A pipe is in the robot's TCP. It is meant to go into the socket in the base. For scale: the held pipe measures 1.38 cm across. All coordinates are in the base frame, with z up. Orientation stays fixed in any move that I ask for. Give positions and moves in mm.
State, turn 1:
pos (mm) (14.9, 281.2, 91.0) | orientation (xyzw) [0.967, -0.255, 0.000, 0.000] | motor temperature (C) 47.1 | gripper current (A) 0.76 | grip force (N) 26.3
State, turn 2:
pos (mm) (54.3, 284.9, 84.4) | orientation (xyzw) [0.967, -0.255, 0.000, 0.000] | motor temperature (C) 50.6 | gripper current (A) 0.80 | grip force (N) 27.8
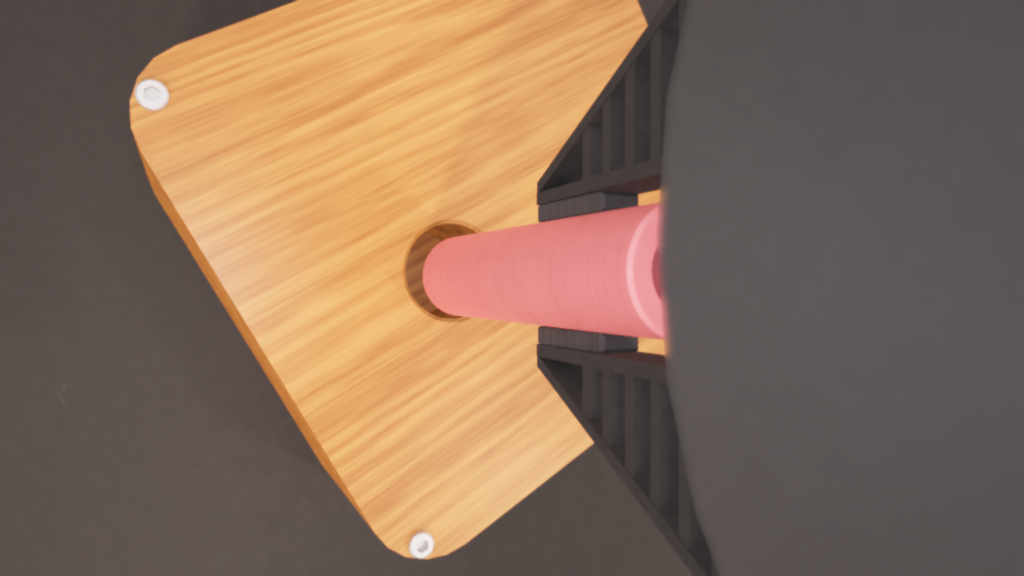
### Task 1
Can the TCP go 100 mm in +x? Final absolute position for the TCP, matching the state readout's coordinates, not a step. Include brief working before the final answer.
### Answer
Now at (54.3, 284.9, 84.4)
Move by (100.0, 0.0, 0.0)
x: 54.3 + 100.0 = 154.3
y: 284.9 + 0.0 = 284.9
z: 84.4 + 0.0 = 84.4
Answer: (154.3, 284.9, 84.4)
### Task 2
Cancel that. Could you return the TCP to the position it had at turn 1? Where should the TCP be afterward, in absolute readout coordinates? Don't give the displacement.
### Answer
(14.9, 281.2, 91.0)
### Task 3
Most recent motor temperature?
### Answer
50.6 C
